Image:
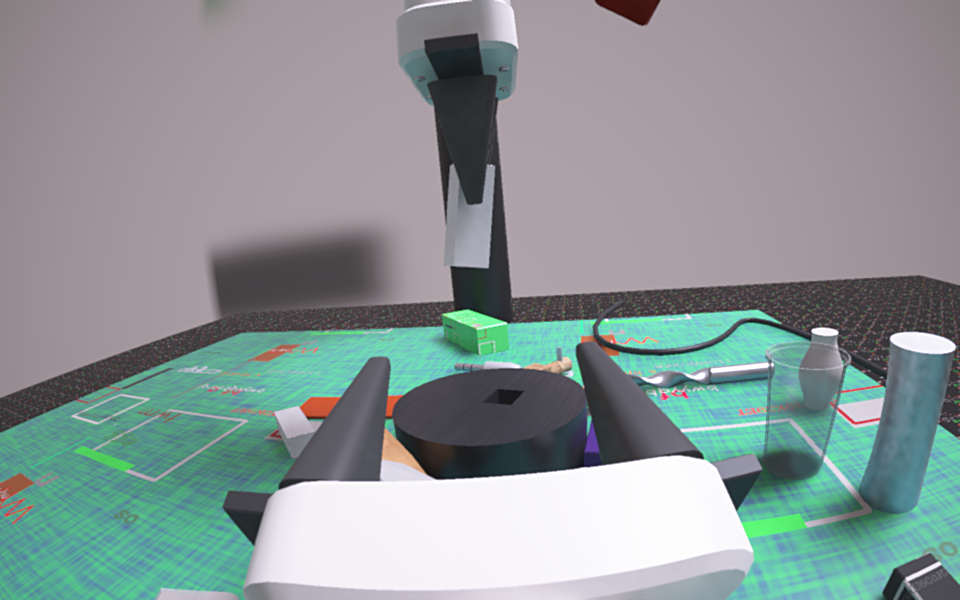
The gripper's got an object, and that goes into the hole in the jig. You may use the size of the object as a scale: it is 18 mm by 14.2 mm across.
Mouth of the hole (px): [504, 396]
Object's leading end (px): [465, 266]
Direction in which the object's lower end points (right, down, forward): [-0.06, 0.99, 0.08]
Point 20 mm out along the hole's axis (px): [501, 360]
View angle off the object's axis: 89.3 degrees
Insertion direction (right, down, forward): [0.09, 0.98, 0.17]
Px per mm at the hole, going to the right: 1.9
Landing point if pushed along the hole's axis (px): [479, 399]
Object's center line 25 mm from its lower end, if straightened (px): [460, 215]

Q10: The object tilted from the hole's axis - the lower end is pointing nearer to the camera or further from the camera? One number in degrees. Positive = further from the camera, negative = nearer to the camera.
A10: -4.8

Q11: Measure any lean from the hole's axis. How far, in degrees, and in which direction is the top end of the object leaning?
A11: 9.0° to the right

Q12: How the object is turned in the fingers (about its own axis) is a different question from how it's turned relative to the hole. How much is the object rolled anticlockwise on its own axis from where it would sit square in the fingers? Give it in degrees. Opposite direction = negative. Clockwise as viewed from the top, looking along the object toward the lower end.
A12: 26.8

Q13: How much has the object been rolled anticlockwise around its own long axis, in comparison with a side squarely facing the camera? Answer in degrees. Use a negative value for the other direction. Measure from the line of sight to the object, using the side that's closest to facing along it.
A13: 22.3

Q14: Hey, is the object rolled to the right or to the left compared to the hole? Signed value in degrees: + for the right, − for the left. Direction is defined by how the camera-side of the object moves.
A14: -40.2

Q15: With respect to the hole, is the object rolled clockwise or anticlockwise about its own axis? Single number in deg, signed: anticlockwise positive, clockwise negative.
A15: -40.2
